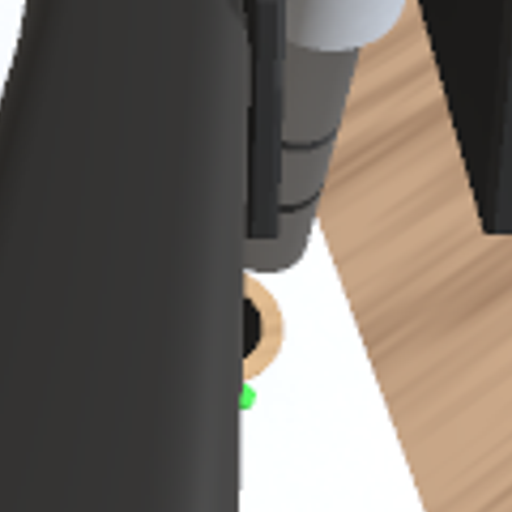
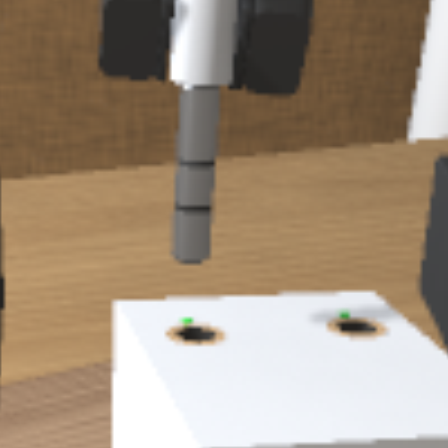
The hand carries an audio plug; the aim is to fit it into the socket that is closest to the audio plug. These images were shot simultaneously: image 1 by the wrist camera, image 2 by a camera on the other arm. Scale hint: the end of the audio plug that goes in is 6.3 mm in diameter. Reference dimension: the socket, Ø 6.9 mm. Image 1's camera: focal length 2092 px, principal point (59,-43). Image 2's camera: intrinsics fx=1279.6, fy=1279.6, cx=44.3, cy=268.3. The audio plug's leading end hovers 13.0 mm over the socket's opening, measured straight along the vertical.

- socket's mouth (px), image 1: (217,324)
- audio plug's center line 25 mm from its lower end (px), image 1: (311,33)
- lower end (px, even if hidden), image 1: (261,241)
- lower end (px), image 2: (190,260)
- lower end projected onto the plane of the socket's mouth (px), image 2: (186,333)
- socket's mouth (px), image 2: (196,334)
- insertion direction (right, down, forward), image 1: [-0.06, 0.62, 0.78]
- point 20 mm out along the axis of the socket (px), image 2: (201,220)
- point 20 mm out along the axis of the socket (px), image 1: (253,182)
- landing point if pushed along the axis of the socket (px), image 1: (238,329)
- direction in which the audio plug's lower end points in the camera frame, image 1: [-0.05, 0.62, 0.78]
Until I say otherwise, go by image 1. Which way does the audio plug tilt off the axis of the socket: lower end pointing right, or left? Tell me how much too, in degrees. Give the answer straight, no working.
right, 1°
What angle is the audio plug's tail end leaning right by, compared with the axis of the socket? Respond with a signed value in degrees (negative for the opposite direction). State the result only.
-1
